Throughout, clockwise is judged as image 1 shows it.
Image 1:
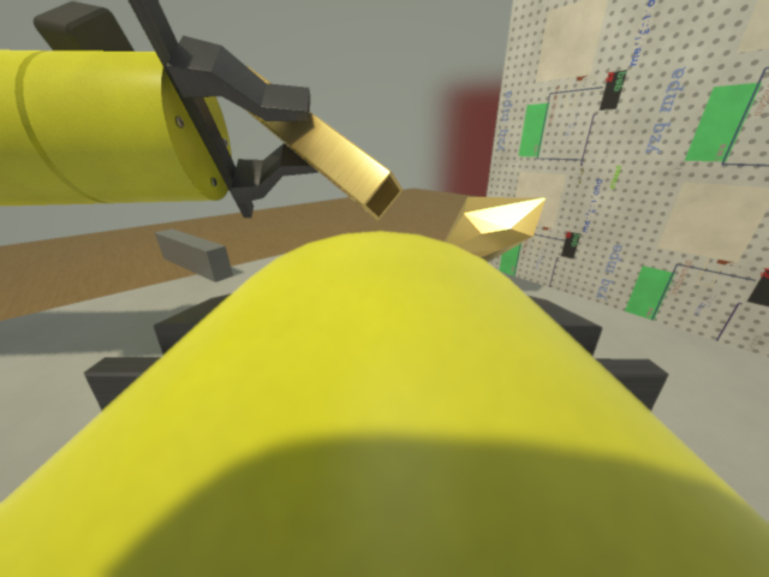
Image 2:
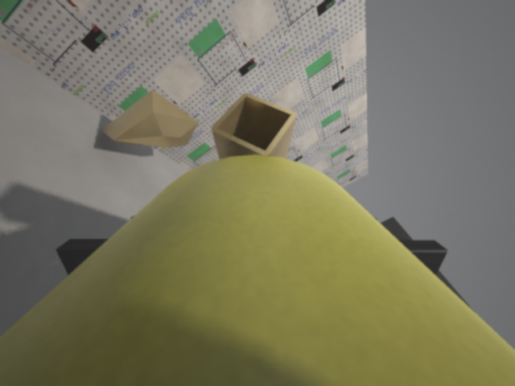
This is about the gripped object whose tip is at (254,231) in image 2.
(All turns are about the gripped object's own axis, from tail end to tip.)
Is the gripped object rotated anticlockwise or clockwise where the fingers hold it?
anticlockwise
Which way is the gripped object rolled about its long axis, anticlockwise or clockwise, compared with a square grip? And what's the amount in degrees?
anticlockwise, 30°
